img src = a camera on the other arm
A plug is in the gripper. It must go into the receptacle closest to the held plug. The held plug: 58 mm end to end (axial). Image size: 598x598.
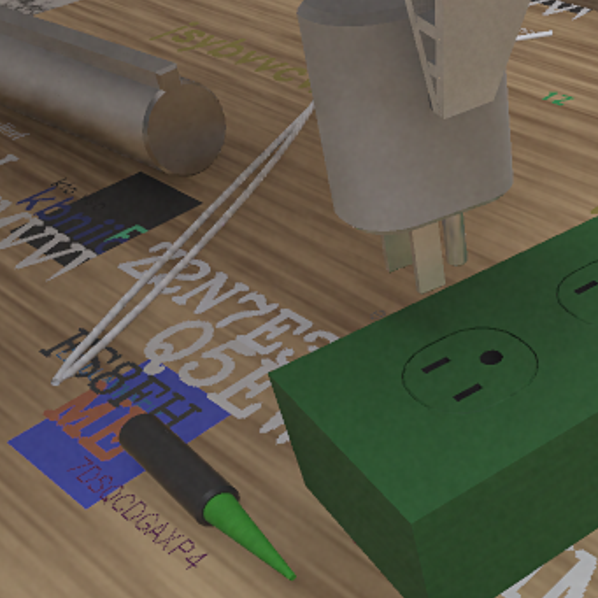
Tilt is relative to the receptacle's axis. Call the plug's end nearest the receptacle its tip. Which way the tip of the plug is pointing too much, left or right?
It points too much to the left.
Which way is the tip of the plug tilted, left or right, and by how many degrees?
Left, 2 degrees
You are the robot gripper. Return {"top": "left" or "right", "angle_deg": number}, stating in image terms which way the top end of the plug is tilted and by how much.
{"top": "right", "angle_deg": 2}
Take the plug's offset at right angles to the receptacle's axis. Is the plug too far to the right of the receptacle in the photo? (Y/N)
N
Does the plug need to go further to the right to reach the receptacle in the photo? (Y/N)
Y
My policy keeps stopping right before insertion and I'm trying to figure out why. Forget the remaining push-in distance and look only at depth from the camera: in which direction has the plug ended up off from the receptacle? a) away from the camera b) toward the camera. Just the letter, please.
a
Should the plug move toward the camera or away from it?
toward
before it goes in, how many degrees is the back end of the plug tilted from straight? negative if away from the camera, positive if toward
-5°
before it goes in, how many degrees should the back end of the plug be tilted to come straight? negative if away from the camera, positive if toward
+5°
